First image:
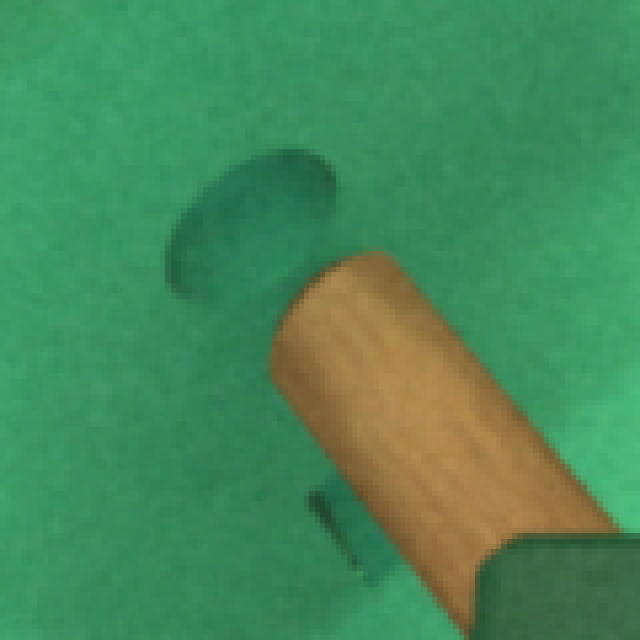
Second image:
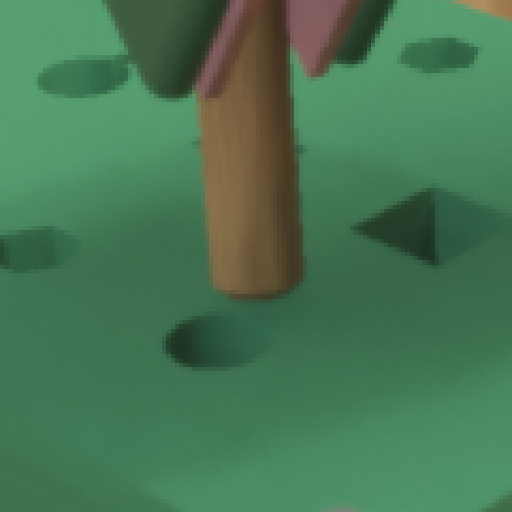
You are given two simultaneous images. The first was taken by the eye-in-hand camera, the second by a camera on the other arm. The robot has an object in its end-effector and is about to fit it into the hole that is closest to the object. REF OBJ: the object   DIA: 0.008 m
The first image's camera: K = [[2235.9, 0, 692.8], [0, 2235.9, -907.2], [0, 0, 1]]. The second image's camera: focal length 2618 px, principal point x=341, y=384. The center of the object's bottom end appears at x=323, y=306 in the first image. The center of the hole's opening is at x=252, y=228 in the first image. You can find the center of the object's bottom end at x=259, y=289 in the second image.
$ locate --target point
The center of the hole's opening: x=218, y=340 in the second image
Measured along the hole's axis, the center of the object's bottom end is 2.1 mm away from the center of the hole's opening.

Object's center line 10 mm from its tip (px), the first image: x=440, y=453
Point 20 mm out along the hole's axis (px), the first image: x=430, y=560
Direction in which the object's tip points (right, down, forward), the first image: [-0.67, -0.37, 0.64]
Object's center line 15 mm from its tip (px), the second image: x=246, y=119
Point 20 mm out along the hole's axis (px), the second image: x=198, y=127
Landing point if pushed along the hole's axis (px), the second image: x=261, y=311
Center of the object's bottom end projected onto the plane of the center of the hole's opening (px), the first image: x=306, y=275
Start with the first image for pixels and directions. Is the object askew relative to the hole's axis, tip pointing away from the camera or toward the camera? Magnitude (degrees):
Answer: 7° toward
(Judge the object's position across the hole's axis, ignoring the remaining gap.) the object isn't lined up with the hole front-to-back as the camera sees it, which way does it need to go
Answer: forward, toward the camera
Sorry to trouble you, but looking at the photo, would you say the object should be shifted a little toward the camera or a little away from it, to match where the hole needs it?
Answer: toward
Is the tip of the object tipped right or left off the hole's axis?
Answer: Left
